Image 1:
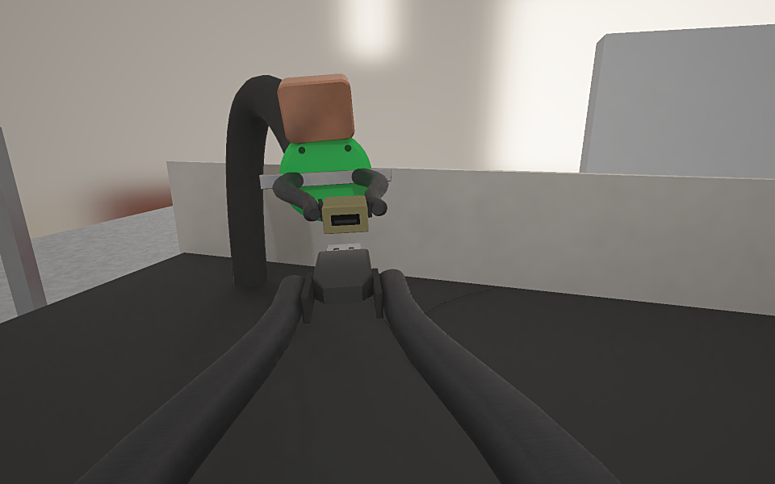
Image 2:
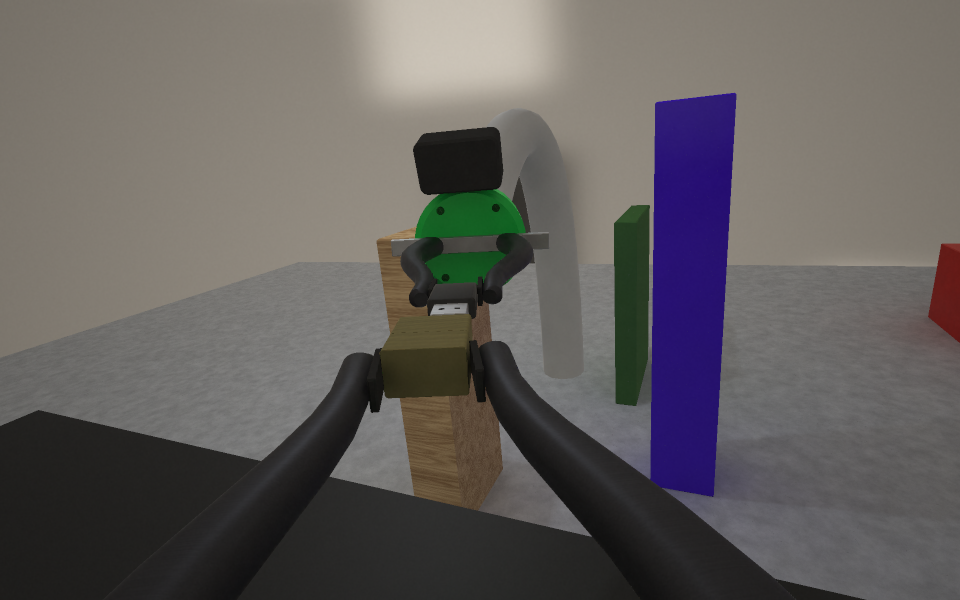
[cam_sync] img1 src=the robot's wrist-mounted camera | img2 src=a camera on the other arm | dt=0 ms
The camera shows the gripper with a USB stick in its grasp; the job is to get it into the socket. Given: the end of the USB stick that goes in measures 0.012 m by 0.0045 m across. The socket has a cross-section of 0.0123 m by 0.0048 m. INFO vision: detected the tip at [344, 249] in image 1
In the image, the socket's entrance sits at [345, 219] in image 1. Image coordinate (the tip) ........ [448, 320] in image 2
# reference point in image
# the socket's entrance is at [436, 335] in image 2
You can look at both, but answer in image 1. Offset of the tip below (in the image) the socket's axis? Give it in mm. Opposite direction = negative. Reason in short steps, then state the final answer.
Tip at [344, 249], socket at [345, 219]
Gap along the axis ≈ 27.1 mm
Pushed straight in, it lands at [345, 230]
Its miss has a component of 10.5 px down in the image
Scale that way ≈ 2.25 px/mm
Offset = 10.5 / 2.25 = 4.7 mm
Answer: 4.7
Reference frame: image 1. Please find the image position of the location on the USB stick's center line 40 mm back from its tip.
[342, 295]
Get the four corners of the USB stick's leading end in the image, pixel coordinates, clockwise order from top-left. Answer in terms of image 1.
[327, 244], [360, 242], [361, 254], [328, 256]
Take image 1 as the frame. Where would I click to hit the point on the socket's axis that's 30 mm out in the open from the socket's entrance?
[344, 239]
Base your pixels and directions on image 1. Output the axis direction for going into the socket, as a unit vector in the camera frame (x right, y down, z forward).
[-0.09, -0.29, 0.95]
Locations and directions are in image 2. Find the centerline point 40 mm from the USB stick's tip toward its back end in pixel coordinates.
[457, 289]
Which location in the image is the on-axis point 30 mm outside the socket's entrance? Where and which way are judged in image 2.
[446, 304]
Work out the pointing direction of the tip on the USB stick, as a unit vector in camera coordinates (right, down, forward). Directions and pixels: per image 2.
[-0.03, 0.28, -0.96]
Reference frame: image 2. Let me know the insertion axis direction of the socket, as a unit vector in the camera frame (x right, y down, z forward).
[-0.03, 0.28, -0.96]
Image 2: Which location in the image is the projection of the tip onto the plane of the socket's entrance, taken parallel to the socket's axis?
[439, 351]
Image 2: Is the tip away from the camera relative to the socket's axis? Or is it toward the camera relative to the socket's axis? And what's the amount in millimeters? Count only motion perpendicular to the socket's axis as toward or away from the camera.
away, 4.2 mm
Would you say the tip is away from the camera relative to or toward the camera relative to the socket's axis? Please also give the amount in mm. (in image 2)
away, 4.2 mm
